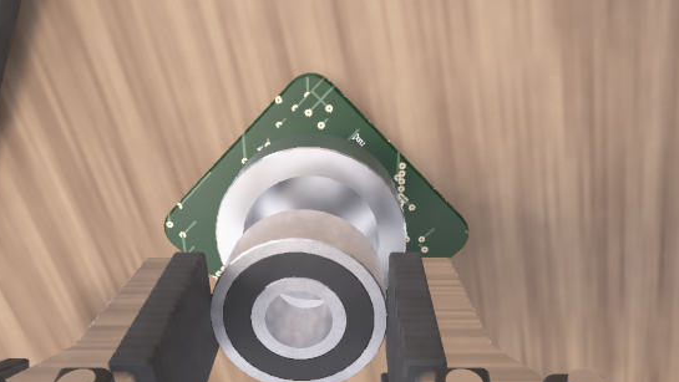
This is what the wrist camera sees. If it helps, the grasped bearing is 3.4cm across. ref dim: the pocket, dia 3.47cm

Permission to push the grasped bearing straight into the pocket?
Yes. It's lined up and straight, so slide it straight in.
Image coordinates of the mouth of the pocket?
x=311, y=241
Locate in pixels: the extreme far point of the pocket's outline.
x=301, y=299
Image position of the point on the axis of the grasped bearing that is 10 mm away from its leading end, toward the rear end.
x=301, y=307
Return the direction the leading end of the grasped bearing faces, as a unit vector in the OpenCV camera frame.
[0.00, -0.40, 0.92]
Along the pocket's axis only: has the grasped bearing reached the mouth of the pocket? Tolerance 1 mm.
No
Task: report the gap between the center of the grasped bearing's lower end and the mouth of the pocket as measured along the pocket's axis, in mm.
21.1
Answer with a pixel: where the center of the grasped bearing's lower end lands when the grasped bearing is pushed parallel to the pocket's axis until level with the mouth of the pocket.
x=311, y=242
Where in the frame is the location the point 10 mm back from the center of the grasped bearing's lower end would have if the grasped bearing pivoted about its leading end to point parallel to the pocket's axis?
x=301, y=307
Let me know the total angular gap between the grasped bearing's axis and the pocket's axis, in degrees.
0
